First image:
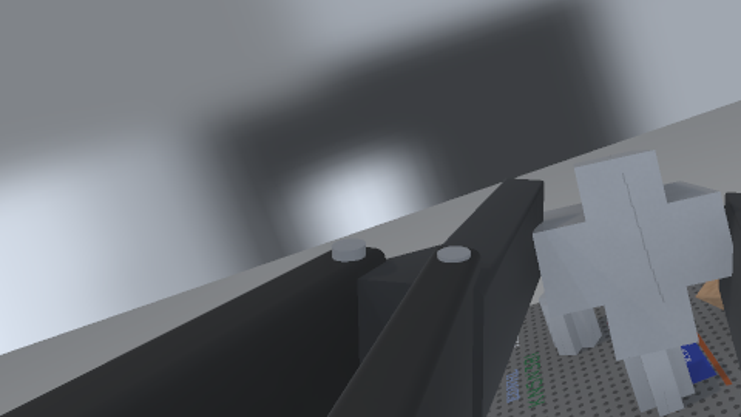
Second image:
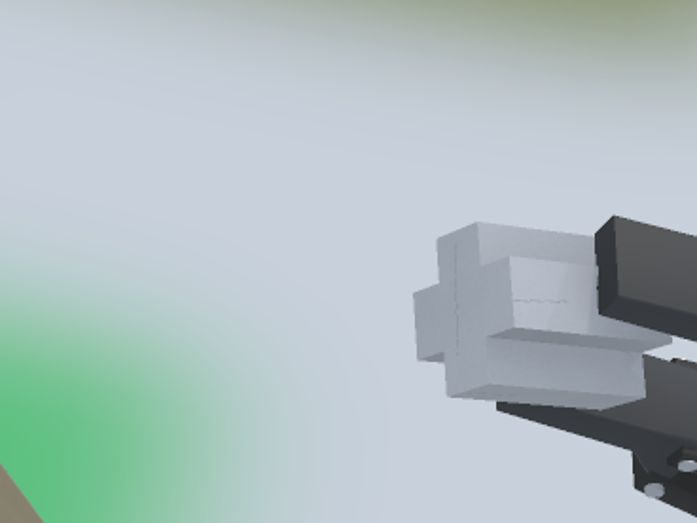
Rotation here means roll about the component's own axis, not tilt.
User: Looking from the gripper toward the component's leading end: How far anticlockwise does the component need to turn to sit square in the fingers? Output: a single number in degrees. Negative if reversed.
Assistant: -15.8

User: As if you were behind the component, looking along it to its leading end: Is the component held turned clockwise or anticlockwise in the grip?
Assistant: anticlockwise

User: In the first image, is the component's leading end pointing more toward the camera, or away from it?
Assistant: away

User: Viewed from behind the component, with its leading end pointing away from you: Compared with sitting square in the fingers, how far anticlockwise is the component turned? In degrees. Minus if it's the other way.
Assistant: 15.8

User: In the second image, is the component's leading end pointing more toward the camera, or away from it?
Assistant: toward
